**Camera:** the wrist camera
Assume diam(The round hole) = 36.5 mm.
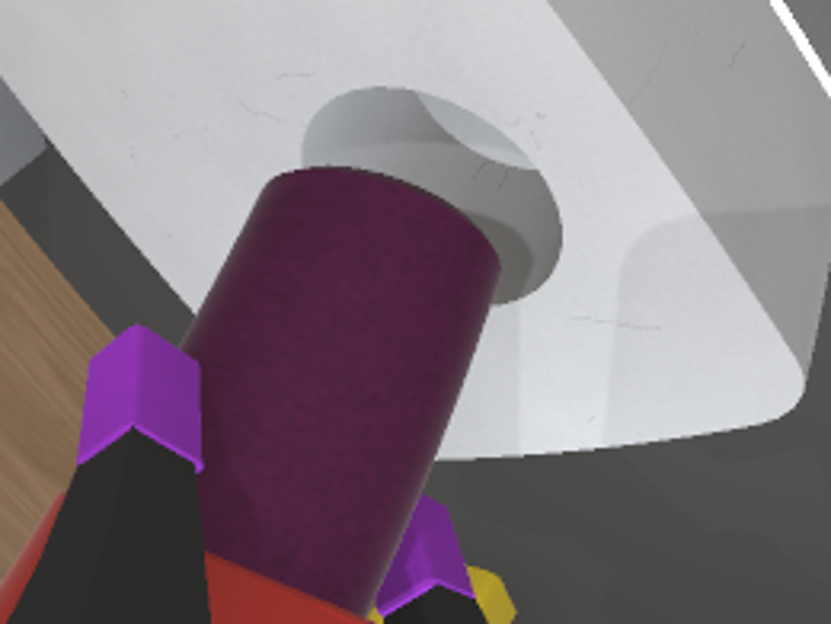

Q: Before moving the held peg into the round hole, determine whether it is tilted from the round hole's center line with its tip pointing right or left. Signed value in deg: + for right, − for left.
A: -13
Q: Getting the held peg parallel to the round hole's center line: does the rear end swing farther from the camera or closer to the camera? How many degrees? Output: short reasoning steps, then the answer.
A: If it were straight, the held peg would be seen about 54° from end-on
It's seen about 64° from end-on
Its rear end leans 64 - 54 = 10° farther from the camera, so its tip points closer to the camera
Answer: Closer, 10°
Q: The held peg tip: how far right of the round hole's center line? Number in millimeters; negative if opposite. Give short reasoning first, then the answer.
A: Tip at [382, 230], round hole at [425, 206]
Gap along the axis ≈ 6.7 mm
Pushed straight in, it lands at [407, 196]
Its miss has a component of 19.7 px left
Scale that way ≈ 7.84 px/mm
Offset = 19.7 / 7.84 = 2.5 mm
Answer: -2.5
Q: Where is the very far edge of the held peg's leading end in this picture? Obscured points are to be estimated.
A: [352, 266]
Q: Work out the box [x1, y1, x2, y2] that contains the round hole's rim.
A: [302, 87, 562, 306]
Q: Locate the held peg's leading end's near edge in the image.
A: [418, 186]
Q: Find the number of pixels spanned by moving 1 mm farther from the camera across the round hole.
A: 5.1
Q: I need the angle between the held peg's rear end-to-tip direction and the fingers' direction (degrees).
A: 42°
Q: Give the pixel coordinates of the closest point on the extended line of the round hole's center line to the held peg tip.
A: [400, 241]
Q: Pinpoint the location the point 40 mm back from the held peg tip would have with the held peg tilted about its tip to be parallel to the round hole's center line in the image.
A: [174, 482]
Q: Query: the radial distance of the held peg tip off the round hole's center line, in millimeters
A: 2.5 mm
